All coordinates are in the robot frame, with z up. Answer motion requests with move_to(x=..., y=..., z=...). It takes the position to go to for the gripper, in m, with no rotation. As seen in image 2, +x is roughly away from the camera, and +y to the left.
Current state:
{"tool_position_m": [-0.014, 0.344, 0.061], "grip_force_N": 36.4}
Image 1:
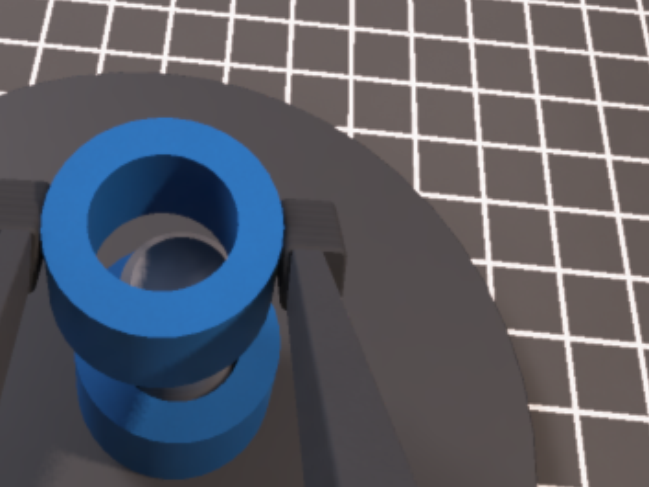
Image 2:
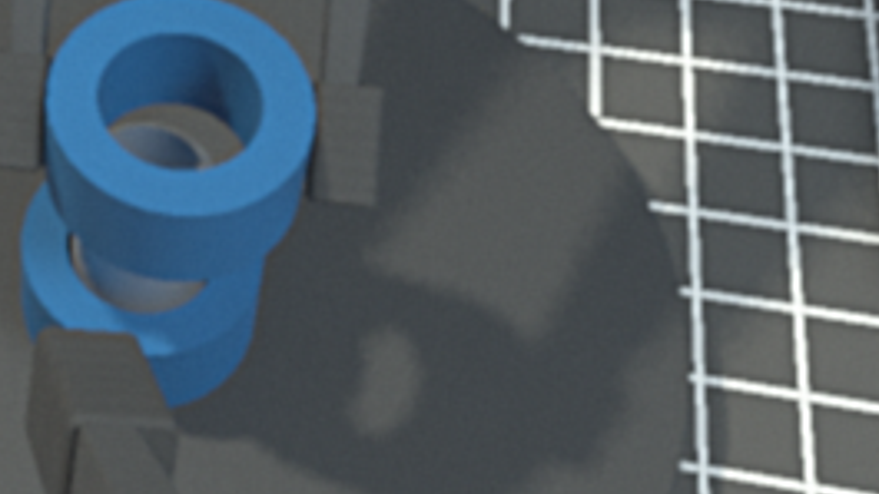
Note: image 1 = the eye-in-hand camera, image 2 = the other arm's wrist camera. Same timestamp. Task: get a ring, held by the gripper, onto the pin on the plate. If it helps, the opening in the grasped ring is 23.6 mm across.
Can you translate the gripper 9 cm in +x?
move_to(x=0.076, y=0.344, z=0.061)
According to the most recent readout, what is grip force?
36.4 N
